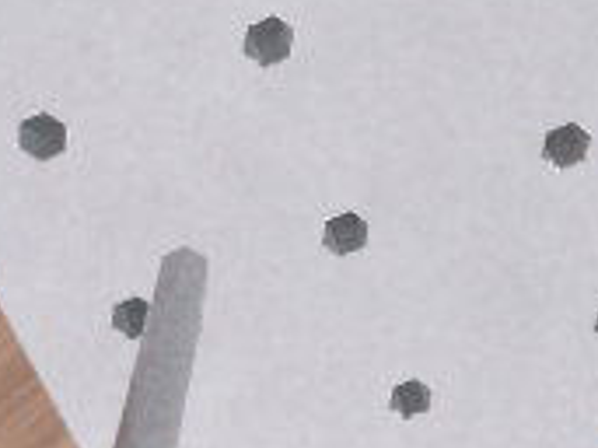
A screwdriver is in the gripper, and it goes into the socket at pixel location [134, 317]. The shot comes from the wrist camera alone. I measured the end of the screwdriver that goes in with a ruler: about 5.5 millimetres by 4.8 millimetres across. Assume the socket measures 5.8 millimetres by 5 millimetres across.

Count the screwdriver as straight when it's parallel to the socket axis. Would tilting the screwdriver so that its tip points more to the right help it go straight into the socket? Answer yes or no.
no
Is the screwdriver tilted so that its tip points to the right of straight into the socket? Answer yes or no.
yes
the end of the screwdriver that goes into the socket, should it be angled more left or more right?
left
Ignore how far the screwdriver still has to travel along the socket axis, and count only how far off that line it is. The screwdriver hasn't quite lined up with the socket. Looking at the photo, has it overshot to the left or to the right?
It has overshot to the right.
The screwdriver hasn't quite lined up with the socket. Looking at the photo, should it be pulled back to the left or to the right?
It should be pulled back to the left.
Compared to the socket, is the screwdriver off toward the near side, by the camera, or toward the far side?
Toward the near side, 14 mm.
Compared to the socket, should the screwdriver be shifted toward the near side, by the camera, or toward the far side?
Toward the far side, 14 mm.
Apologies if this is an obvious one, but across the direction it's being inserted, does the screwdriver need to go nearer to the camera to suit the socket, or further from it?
further
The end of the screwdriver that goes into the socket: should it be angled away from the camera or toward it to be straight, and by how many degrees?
Toward the camera, 2°
